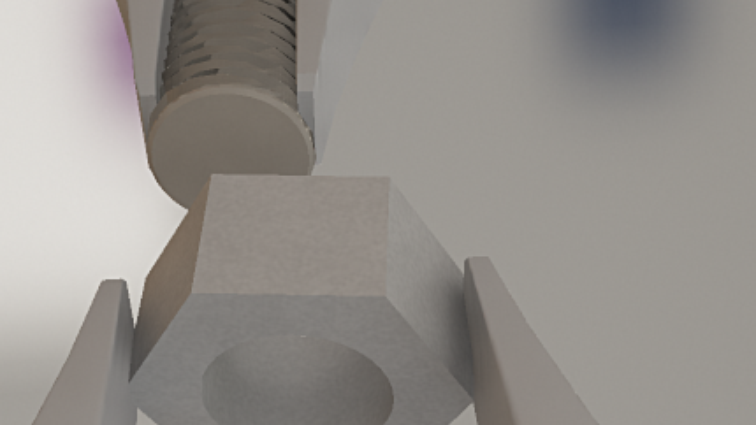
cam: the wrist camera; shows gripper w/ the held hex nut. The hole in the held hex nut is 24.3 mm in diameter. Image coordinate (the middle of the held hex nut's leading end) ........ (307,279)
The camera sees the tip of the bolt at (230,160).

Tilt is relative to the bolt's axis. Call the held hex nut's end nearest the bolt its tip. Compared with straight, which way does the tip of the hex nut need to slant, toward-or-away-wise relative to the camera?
Away from the camera

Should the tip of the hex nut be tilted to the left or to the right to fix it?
The tip should be tilted to the left.

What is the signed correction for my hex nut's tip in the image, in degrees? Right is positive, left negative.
-3°

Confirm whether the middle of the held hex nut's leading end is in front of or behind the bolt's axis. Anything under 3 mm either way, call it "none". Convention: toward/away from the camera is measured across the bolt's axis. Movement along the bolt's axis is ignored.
behind
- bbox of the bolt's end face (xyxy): [151, 94, 309, 220]
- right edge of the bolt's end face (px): (309,163)
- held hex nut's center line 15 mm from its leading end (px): (300,364)
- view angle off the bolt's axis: 37°
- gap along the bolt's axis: 13.8 mm
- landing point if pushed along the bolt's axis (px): (307,214)
